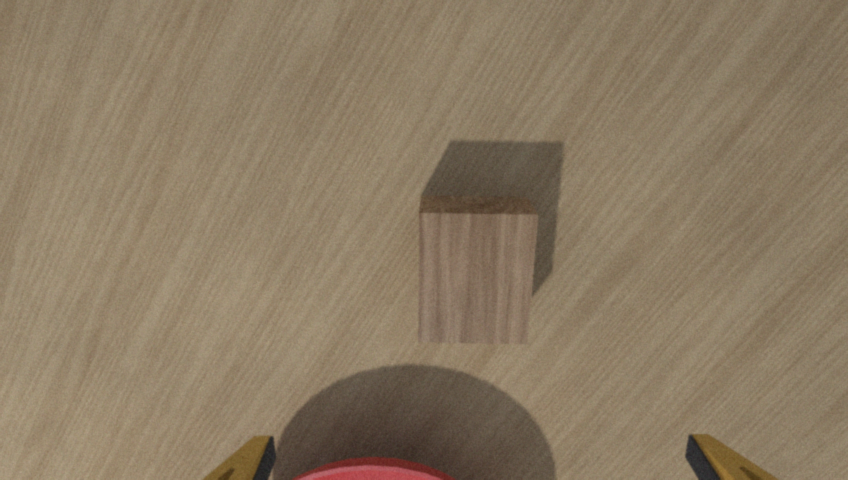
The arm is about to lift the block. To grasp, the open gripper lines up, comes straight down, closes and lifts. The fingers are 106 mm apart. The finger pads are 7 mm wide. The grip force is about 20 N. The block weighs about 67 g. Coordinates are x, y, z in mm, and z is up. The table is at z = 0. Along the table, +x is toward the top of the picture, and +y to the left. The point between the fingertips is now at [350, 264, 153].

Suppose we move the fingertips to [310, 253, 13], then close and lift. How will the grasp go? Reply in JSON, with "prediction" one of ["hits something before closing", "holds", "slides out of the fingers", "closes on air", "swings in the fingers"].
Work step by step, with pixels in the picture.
Open fingertips: [375, 324] and [578, 323]
Their height above the table: 13 mm
Way in: clear.
The fingers overlap it by 18 mm from their tips.
Width at the pads: 53 mm
Once gripped, the pads press on it head-on.
Weight: about 67 g
Center of mass: [473, 268], 33 mm horizontally from the middle of where it's gripped
The pads can hold that.
Answer: {"prediction": "holds"}
